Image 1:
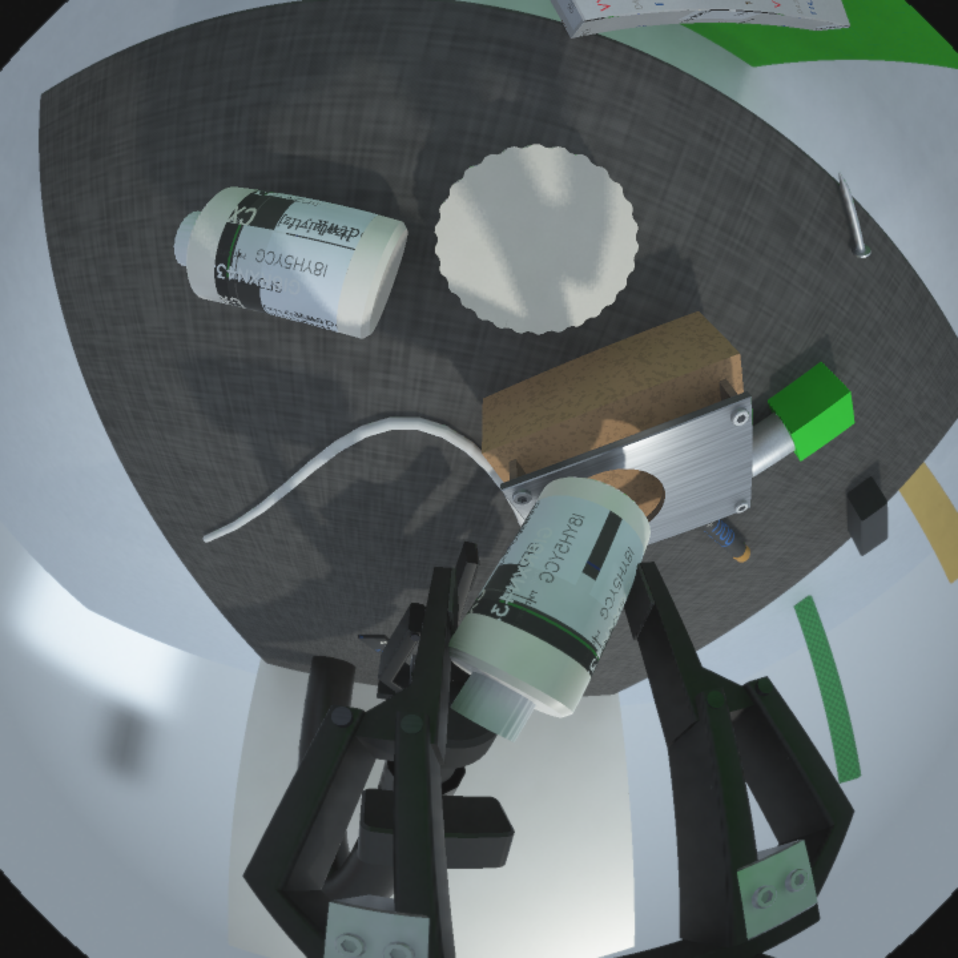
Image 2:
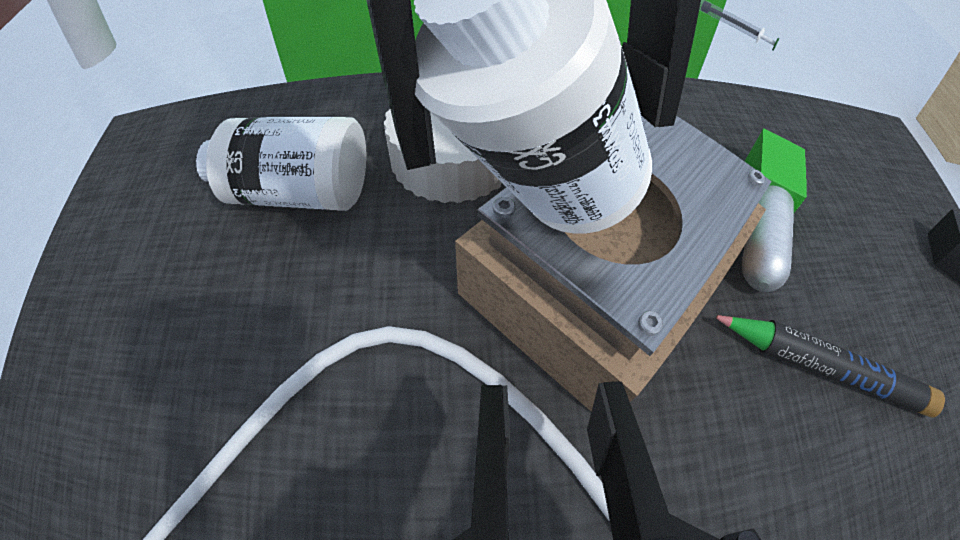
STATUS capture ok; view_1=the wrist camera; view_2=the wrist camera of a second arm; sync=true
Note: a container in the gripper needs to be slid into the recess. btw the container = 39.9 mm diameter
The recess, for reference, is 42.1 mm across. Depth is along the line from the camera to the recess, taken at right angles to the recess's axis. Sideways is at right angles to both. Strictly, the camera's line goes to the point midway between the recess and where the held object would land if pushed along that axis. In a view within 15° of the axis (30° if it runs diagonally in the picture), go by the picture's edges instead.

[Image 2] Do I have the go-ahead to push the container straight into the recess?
No. Swing the container's rear end 18.1° right and 25.6° away from the camera, pivoting on its leading end. Shift the container 13.0 mm right. Then slide it straight in.
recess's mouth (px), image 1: [612, 508]
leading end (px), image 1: [596, 514]
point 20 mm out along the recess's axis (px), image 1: [623, 553]
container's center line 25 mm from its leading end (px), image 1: [566, 575]
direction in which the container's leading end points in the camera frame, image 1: [0.50, -0.70, 0.51]
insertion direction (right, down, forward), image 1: [0.00, -0.72, 0.70]
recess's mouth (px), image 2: [619, 206]
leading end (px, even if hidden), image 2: [585, 171]
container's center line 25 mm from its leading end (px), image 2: [561, 128]
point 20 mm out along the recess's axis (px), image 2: [636, 160]
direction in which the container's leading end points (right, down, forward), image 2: [0.43, 0.23, 0.87]
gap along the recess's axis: 9.4 mm
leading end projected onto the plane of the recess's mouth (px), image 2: [579, 192]
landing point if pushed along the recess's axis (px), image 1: [591, 493]
